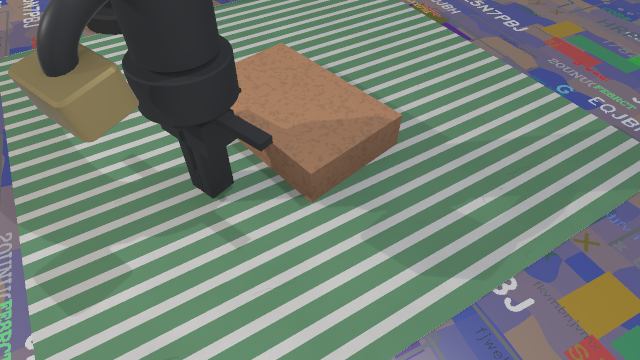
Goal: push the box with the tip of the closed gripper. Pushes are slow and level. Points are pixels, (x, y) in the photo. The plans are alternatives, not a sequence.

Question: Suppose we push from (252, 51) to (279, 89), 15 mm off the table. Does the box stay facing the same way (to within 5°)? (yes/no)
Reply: yes

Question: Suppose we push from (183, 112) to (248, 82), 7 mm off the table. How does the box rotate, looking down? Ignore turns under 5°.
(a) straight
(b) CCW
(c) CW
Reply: c

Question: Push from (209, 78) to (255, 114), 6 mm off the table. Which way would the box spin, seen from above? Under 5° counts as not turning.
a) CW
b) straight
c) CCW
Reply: c

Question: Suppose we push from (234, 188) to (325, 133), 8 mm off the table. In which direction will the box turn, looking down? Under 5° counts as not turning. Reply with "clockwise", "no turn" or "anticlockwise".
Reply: anticlockwise

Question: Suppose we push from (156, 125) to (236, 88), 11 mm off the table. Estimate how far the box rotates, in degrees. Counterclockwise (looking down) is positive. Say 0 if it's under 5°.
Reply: -21

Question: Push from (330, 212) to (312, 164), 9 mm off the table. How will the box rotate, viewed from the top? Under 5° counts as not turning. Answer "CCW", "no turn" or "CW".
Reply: no turn

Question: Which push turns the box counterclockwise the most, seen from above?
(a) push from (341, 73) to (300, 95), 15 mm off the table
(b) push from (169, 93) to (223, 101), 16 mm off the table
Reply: (a)
